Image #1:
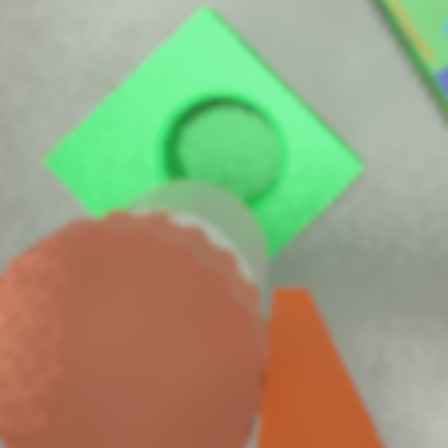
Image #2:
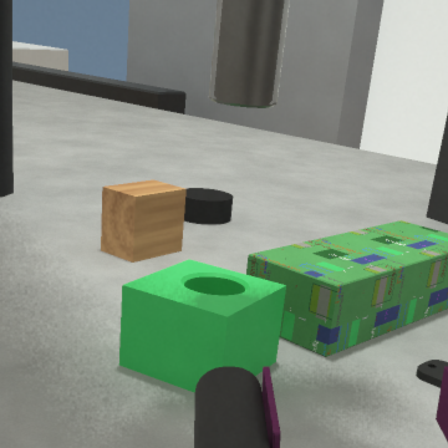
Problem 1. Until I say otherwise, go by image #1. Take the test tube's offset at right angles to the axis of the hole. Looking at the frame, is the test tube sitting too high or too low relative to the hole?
Too low

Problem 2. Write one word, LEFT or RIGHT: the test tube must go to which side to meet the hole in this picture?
LEFT

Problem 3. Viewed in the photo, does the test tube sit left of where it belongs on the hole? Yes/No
No

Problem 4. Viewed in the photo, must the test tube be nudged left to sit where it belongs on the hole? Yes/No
Yes
